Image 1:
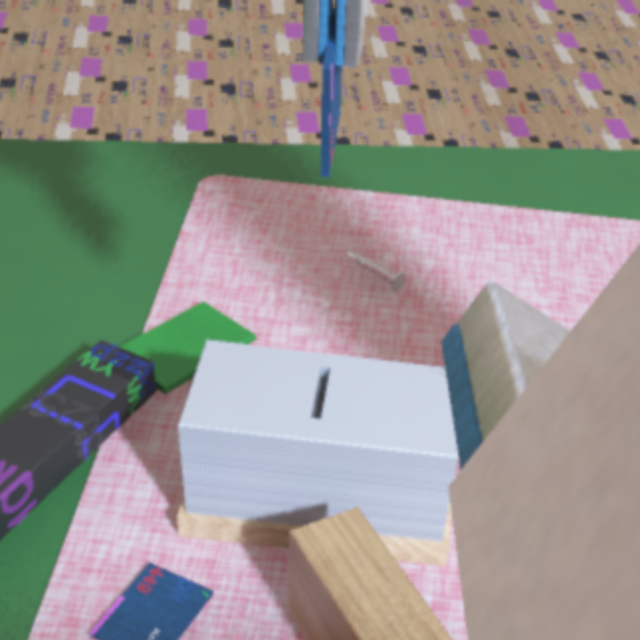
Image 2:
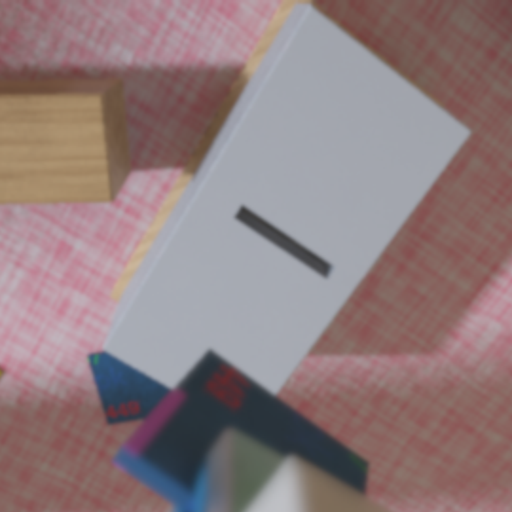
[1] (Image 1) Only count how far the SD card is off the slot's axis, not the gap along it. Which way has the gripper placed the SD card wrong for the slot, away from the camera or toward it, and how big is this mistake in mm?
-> Toward the camera, 6.3 mm.
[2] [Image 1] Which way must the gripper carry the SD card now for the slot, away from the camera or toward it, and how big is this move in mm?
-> Away from the camera, 6.3 mm.
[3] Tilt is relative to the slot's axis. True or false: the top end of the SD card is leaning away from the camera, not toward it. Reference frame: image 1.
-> False
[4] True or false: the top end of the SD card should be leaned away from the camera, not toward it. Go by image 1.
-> True
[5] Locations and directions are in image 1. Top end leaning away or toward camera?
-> toward
